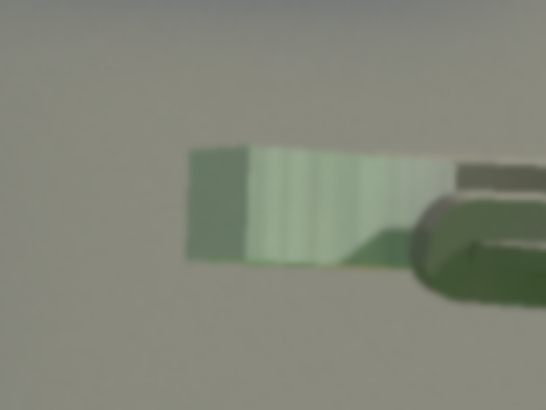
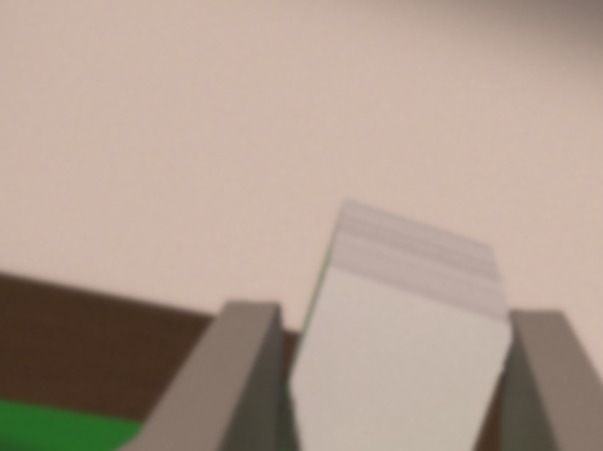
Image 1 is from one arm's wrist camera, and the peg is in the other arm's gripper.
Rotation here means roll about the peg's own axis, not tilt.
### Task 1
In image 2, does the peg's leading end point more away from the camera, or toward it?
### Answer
away
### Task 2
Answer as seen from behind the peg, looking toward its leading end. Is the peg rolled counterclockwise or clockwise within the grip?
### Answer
clockwise
